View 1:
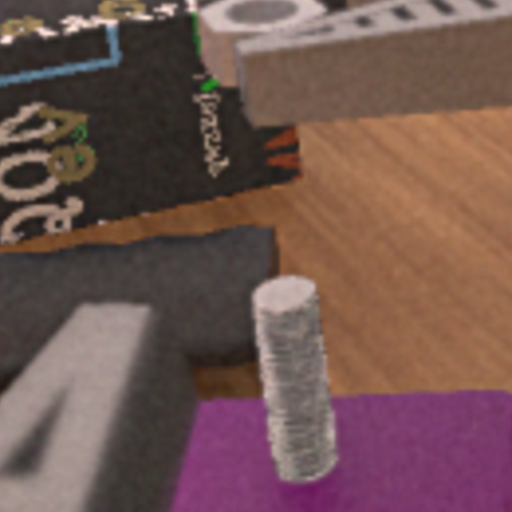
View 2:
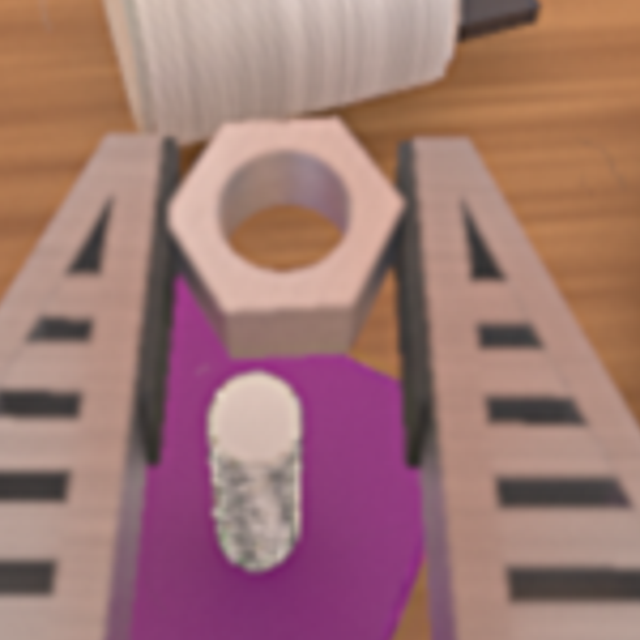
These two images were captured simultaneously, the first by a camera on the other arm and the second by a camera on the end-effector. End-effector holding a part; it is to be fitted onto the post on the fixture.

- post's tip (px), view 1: (284,292)
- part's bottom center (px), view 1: (266,64)
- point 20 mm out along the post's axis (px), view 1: (266,144)
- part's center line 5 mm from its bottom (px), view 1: (263,25)
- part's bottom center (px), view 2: (286,262)
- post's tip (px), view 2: (255,418)
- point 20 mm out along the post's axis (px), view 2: (252,302)
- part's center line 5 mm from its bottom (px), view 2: (284,223)
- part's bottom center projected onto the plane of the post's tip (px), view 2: (283,438)
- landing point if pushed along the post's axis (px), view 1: (292,279)
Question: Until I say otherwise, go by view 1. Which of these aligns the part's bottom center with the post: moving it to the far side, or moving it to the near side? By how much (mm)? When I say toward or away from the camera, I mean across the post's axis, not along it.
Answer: near side, 2.7 mm
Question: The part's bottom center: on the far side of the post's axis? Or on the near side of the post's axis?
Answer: far side
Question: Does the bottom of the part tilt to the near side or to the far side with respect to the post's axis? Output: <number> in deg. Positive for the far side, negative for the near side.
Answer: 1.5
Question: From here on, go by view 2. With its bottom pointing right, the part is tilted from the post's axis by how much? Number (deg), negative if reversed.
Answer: 1.8
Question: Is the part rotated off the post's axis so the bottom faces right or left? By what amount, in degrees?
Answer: right, 1.8°
